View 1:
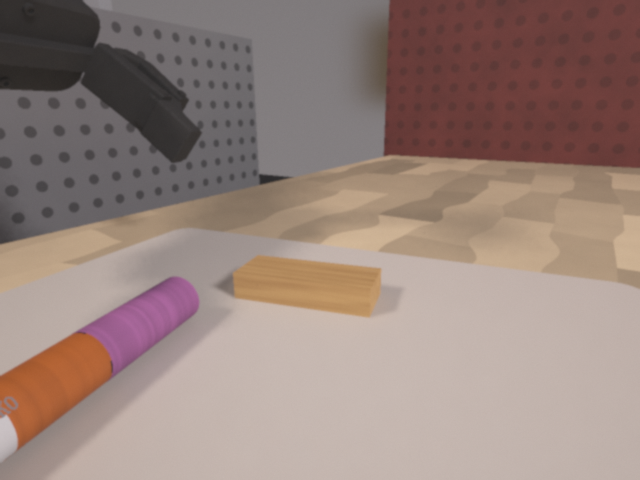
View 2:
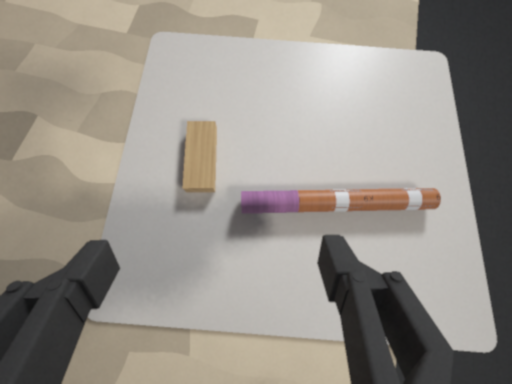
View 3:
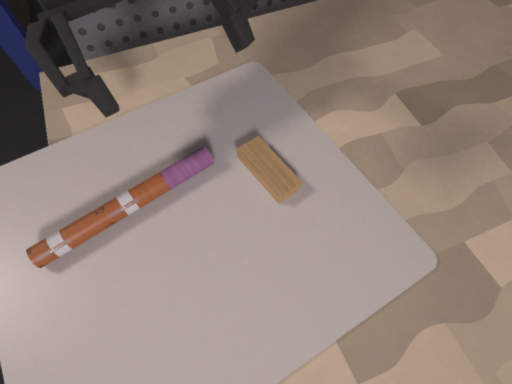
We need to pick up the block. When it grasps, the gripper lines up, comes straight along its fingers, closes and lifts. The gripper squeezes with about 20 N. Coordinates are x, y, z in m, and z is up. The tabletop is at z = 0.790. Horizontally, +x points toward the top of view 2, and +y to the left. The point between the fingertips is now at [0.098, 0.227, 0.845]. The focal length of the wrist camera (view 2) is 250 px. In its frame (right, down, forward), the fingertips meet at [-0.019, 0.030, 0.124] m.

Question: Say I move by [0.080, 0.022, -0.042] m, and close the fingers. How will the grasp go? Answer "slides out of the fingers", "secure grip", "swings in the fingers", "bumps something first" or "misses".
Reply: secure grip

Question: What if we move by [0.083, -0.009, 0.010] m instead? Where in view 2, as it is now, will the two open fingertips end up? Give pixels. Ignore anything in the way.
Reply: [146, 97] and [328, 96]

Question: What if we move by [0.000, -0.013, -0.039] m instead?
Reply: [168, 257] and [324, 253]
